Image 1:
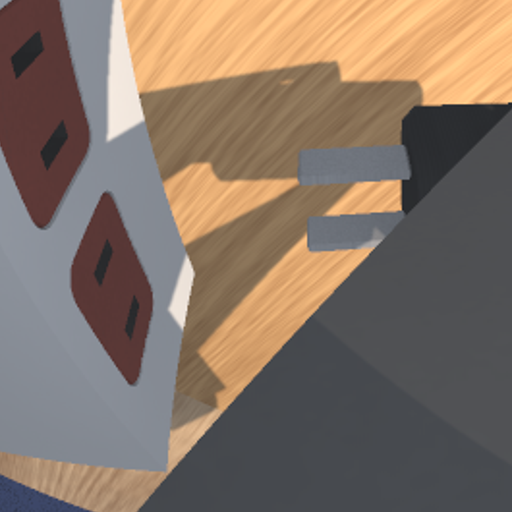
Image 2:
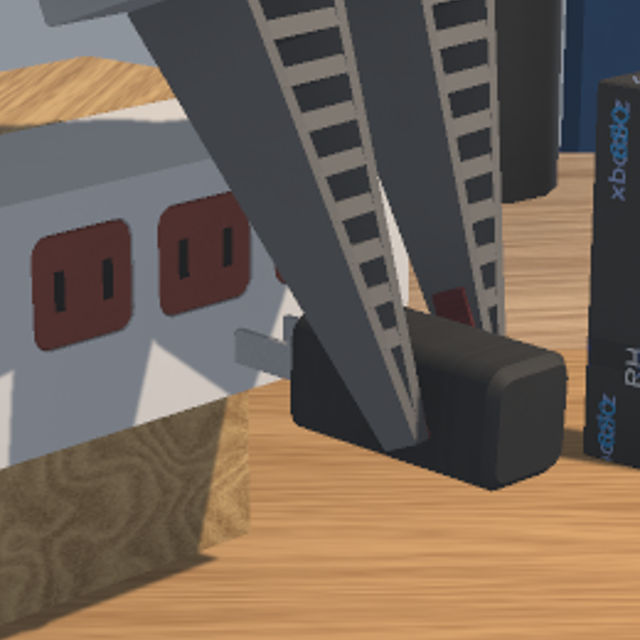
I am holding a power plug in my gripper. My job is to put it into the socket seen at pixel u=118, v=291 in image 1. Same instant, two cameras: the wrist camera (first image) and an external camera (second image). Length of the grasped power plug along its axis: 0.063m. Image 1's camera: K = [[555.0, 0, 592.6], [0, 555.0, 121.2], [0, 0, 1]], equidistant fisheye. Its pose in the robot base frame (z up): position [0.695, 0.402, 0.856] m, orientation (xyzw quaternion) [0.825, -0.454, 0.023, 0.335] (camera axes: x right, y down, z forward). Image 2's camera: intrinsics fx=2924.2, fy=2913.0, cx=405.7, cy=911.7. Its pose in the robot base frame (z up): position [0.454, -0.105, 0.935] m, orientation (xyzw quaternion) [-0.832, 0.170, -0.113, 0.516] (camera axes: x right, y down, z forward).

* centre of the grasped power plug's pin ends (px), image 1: [302, 202]
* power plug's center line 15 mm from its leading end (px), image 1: [401, 196]
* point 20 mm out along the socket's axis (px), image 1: [229, 291]
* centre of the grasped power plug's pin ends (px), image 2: [260, 337]
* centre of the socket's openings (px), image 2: [84, 285]
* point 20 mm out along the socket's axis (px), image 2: [163, 303]
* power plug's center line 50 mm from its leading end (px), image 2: [471, 404]
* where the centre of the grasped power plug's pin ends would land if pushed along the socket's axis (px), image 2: [127, 307]
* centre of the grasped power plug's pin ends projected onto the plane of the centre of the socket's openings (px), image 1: [104, 207]
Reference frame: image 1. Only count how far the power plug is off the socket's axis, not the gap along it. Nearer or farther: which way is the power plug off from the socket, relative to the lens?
Nearer
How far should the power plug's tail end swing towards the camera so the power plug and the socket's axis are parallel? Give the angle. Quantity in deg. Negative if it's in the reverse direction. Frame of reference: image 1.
3
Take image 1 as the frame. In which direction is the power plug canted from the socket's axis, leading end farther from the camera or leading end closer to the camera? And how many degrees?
closer, 3 degrees
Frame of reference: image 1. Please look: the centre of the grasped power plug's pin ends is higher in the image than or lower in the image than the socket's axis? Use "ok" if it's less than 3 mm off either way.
higher
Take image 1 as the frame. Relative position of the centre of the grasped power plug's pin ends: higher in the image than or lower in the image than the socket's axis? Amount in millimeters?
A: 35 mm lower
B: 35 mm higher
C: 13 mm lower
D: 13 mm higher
D
